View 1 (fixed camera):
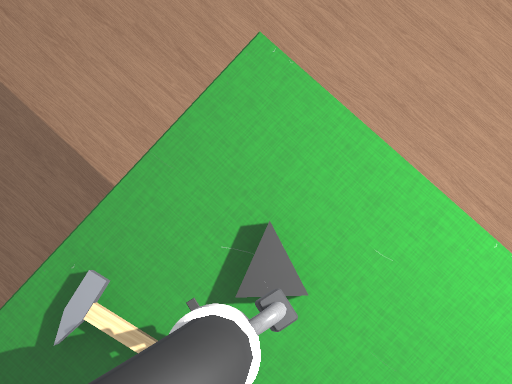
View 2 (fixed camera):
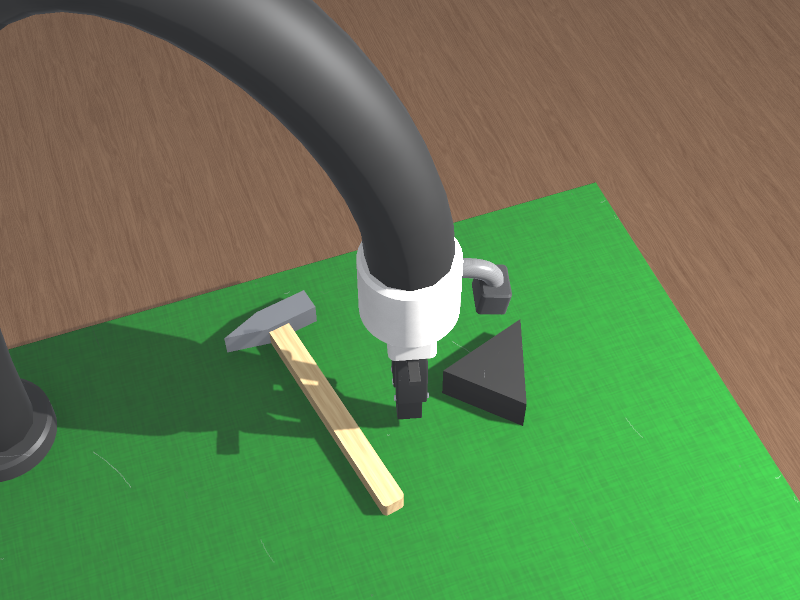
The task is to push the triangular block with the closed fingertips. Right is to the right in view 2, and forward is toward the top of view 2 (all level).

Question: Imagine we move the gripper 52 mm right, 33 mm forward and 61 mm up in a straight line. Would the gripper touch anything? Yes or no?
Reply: No
